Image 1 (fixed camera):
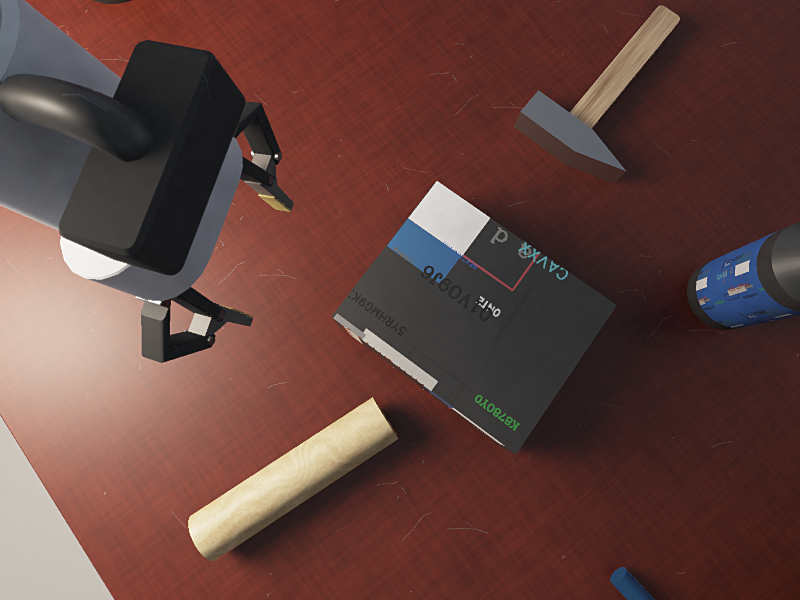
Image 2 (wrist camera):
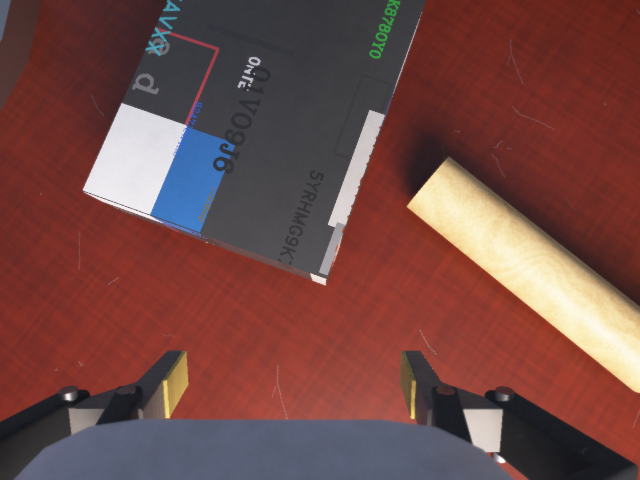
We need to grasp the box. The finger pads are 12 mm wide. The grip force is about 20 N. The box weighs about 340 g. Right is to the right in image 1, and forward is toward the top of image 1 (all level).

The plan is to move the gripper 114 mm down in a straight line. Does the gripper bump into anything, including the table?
No
